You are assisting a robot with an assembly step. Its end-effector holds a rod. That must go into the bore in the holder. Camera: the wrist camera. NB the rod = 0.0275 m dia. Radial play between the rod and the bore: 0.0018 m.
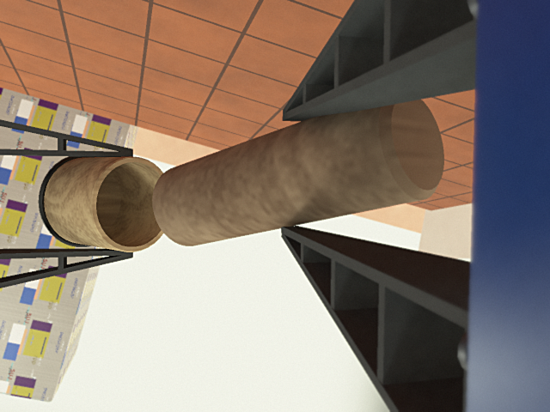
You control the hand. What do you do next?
Swing the rod's tail end 12.5° down in the image, pivoting on its tip. Shift the rod 2.2 mm towards the camera. Then push it straight in.
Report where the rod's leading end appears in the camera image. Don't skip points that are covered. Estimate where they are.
(183, 207)
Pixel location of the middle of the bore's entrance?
(134, 204)
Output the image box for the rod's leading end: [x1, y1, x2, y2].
[154, 173, 209, 241]
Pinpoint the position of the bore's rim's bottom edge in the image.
(131, 246)
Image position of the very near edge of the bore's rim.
(96, 201)
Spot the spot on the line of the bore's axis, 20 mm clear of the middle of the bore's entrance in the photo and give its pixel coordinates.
(168, 207)
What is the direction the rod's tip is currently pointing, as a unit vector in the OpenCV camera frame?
[-0.72, 0.18, 0.67]
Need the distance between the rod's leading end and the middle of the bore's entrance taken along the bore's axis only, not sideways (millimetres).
25.5 mm
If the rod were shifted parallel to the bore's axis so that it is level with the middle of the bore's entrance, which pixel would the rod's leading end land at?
(139, 203)
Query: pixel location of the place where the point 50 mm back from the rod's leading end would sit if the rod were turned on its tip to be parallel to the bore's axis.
(294, 215)
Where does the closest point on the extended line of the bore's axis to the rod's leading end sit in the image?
(177, 207)
